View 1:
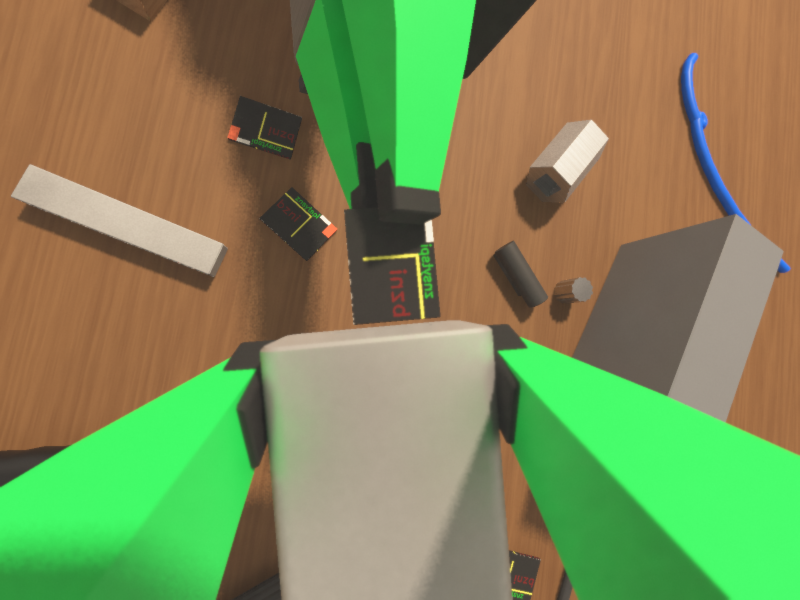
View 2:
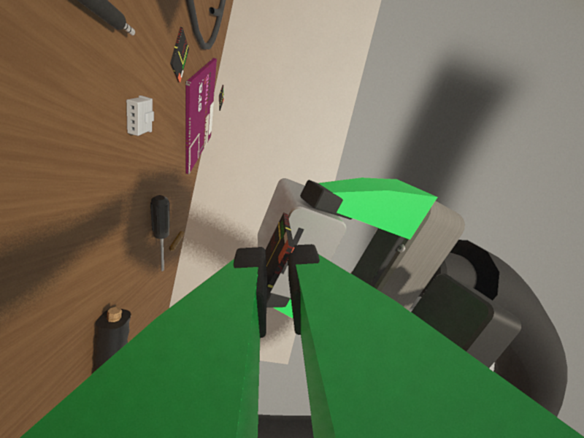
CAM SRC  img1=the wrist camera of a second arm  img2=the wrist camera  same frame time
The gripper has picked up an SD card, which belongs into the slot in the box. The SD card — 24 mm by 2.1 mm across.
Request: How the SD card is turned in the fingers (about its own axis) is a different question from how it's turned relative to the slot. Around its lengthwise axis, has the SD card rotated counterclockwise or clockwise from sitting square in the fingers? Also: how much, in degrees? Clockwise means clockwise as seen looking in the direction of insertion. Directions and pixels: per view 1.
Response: clockwise, 27 degrees
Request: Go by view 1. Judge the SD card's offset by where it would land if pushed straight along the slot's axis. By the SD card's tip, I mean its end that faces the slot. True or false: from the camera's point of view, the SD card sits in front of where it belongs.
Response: False
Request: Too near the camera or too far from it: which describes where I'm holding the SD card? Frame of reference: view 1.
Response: Too far from it.
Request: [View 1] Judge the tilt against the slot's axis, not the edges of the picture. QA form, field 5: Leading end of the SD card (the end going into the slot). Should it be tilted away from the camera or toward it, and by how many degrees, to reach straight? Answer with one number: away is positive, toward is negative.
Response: 4°
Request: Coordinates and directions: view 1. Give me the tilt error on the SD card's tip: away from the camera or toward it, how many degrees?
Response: Toward the camera, 4°
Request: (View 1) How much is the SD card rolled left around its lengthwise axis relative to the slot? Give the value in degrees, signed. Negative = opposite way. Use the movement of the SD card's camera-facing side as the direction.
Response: +3
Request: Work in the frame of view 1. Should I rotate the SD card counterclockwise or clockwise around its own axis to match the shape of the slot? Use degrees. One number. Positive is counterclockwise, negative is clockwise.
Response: +3
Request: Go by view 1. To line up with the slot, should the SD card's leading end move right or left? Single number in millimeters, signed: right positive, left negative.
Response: -4.0
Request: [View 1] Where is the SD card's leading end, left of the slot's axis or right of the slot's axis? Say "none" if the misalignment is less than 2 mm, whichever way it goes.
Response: right
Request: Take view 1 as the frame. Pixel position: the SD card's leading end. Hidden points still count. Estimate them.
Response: (397, 321)
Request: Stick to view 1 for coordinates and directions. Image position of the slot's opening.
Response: (382, 328)
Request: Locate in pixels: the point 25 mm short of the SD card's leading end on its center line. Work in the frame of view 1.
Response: (389, 232)
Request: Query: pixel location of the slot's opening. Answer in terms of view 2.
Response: (290, 251)
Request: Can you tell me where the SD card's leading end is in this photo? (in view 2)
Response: (274, 236)
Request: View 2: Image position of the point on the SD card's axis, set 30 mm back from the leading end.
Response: (275, 273)
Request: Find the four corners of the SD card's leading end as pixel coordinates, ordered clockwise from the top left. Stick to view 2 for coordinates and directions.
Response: (283, 212), (287, 214), (265, 259), (260, 258)
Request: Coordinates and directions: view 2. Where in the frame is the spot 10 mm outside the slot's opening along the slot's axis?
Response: (294, 263)
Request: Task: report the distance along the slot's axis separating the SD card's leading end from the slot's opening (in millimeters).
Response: 0.8 mm
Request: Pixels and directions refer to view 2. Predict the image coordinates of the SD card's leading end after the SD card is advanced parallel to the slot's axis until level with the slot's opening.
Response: (273, 235)
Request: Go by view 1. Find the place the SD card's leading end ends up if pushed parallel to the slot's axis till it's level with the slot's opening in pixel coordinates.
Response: (397, 324)
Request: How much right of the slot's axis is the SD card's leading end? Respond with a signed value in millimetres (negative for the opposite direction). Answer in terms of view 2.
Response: -5.8
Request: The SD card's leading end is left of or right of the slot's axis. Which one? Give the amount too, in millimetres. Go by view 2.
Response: left, 5.8 mm
